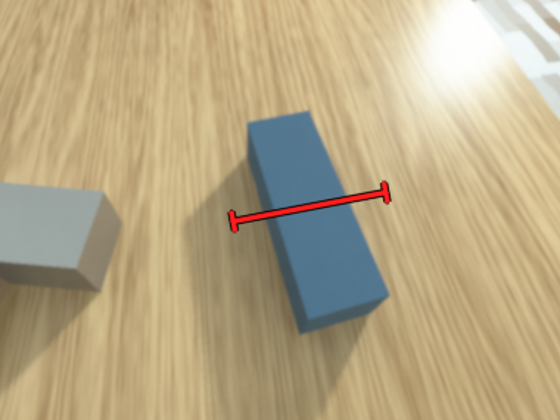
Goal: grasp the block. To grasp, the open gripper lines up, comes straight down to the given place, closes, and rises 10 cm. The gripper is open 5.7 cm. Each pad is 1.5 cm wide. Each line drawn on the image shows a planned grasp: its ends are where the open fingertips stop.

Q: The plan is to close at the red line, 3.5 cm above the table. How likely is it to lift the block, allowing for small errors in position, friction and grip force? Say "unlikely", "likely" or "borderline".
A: unlikely
